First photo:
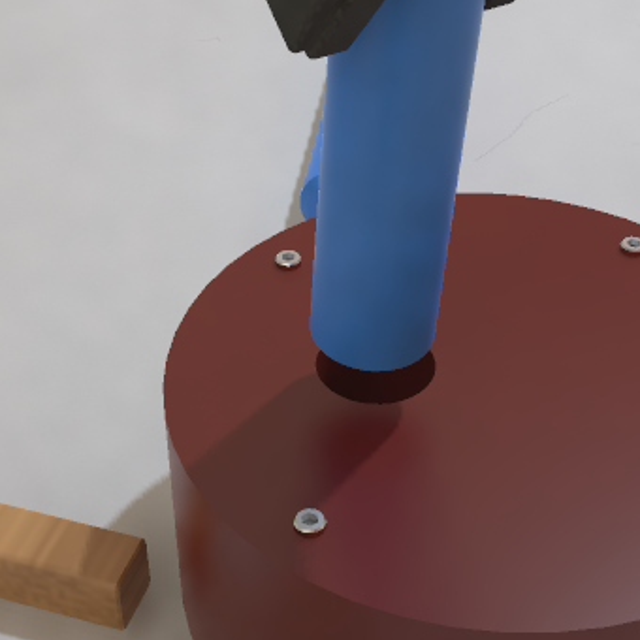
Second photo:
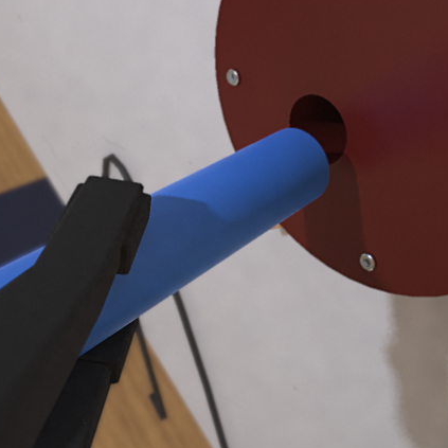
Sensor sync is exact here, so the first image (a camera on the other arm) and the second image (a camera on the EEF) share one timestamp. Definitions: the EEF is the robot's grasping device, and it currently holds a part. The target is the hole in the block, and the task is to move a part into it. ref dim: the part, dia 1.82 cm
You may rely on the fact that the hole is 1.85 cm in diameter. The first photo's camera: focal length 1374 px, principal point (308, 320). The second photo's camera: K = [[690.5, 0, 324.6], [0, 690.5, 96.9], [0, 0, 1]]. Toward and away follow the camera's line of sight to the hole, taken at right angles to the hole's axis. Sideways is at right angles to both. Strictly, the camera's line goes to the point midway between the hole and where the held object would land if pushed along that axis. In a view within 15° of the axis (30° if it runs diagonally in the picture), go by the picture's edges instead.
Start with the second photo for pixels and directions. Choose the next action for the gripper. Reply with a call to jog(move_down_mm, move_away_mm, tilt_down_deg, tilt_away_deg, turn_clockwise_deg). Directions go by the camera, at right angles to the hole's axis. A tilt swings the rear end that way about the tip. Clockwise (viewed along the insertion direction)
jog(-5.6, 0.2, -3, 4, 0)
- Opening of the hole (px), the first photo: (375, 364)
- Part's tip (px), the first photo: (371, 337)
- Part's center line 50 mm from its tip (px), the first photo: (403, 35)
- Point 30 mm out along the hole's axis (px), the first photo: (380, 200)
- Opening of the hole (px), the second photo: (317, 130)
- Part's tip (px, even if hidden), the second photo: (302, 162)
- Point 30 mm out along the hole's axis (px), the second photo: (231, 167)
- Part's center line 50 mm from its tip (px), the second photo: (143, 252)
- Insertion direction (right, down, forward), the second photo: [0.61, -0.24, 0.75]
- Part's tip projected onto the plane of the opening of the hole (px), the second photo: (326, 150)
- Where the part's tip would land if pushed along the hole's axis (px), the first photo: (369, 387)
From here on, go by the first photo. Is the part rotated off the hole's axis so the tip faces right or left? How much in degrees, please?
Left, 3°
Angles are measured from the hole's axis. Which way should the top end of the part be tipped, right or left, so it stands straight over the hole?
It should be tipped left.
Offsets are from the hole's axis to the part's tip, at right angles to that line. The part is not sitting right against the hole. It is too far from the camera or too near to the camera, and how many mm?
Too near to the camera, by 5.5 mm.
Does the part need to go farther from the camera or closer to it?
Farther from the camera, by 5.5 mm.
